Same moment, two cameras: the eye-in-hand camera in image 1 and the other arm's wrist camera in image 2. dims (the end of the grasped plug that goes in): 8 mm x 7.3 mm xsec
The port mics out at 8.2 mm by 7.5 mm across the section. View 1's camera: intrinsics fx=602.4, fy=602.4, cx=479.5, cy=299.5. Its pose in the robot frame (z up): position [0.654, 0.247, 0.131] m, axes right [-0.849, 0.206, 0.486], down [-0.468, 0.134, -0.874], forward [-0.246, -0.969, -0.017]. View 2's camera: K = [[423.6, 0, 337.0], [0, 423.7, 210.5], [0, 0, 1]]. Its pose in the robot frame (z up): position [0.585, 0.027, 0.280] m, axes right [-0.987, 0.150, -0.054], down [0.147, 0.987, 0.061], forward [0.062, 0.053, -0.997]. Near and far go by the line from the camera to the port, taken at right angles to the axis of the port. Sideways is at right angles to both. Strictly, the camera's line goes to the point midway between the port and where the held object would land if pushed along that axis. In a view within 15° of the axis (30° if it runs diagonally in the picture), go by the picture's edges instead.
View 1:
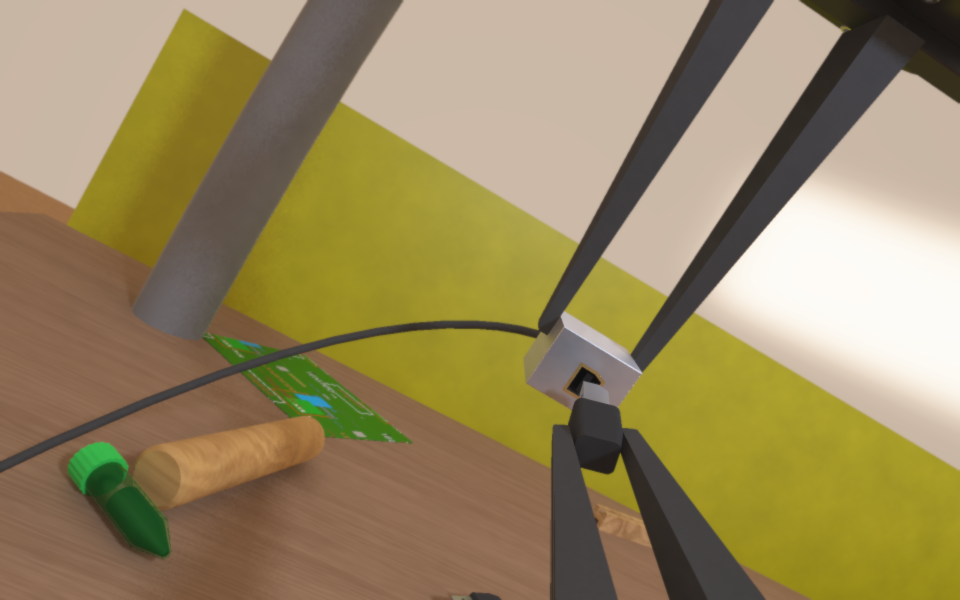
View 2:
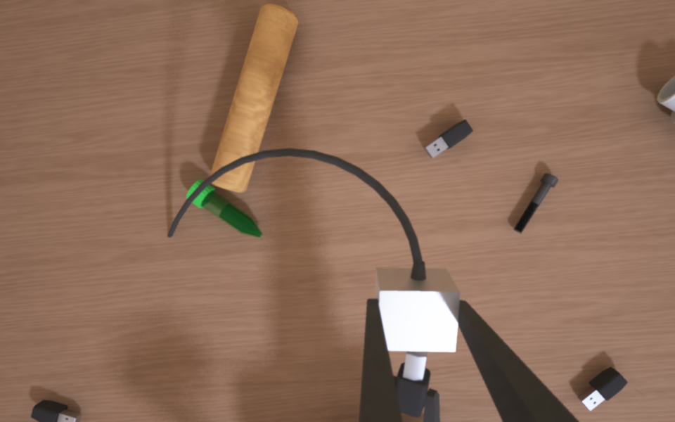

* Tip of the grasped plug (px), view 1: (592, 396)
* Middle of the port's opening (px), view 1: (585, 384)
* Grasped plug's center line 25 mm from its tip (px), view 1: (595, 444)
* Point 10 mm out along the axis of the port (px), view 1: (589, 397)
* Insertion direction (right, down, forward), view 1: [0.04, -0.23, 0.97]
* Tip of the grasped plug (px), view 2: (418, 349)
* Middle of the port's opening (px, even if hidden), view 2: (414, 333)
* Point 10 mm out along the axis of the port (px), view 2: (413, 357)
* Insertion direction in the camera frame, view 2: [0.01, -0.97, -0.26]
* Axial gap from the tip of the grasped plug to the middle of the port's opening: 6.7 mm
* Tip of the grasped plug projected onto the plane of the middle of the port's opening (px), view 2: (419, 333)
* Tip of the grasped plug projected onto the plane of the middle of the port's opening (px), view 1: (589, 387)
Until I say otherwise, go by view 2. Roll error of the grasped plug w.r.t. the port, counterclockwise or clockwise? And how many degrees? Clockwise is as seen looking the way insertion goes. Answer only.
Counterclockwise, 19 degrees
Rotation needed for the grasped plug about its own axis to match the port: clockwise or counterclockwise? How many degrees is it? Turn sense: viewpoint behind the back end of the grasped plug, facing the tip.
Clockwise, 19 degrees
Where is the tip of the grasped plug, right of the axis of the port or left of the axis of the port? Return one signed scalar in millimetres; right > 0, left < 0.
1.6
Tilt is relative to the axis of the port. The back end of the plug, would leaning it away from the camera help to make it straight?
No
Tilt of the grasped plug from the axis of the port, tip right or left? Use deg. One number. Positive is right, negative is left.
4
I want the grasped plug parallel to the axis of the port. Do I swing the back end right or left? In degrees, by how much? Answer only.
Right, 4 degrees
